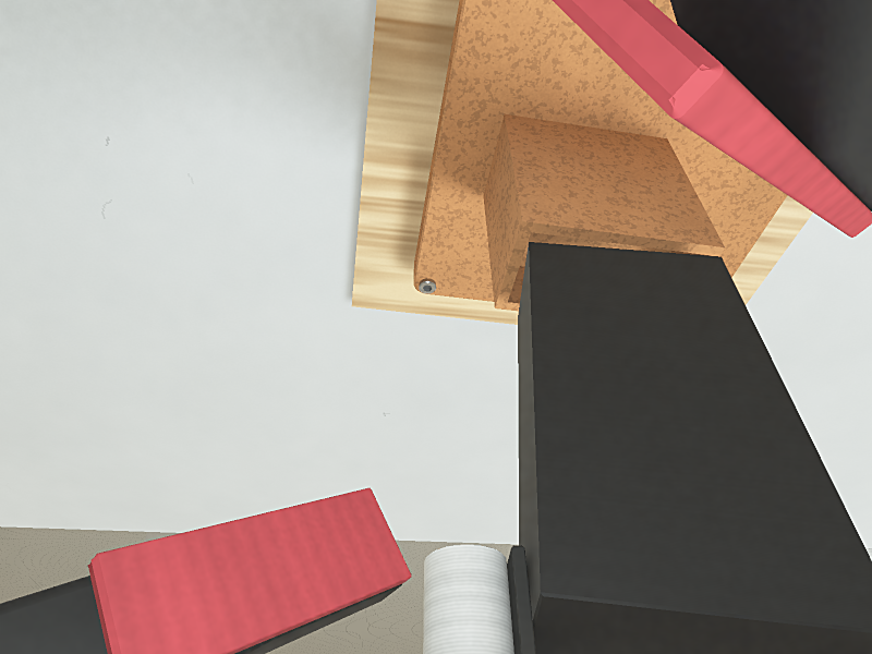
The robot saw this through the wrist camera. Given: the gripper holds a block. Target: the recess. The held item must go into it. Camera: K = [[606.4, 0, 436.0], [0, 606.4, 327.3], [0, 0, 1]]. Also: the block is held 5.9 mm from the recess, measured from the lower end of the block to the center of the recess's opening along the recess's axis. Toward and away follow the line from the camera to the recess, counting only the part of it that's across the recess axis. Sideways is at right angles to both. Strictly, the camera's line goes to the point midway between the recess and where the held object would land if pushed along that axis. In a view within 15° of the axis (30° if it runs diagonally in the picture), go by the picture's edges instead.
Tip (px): (613, 287)
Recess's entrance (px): (604, 279)
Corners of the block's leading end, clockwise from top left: (528, 241), (721, 255), (692, 330), (517, 316)
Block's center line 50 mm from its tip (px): (647, 439)
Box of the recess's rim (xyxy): [507, 232, 708, 320]
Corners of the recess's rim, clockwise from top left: (531, 232), (708, 255), (668, 320), (507, 302)
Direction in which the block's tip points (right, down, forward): [0.10, -0.62, 0.77]
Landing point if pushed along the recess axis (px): (608, 272)
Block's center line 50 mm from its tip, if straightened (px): (666, 460)
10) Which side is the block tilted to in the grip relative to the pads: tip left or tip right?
Right
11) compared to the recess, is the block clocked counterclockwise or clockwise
counterclockwise
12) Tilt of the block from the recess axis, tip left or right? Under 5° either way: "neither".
neither
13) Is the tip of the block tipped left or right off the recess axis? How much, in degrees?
Right, 3°
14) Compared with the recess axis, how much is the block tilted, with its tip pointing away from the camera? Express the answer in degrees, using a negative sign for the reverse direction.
+9
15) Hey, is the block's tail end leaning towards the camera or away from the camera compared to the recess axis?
Towards
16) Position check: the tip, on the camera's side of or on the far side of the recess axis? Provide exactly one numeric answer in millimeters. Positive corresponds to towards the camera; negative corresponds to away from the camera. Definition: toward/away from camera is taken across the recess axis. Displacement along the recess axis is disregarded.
+2.1
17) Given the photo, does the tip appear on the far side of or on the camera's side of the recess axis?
Camera's side
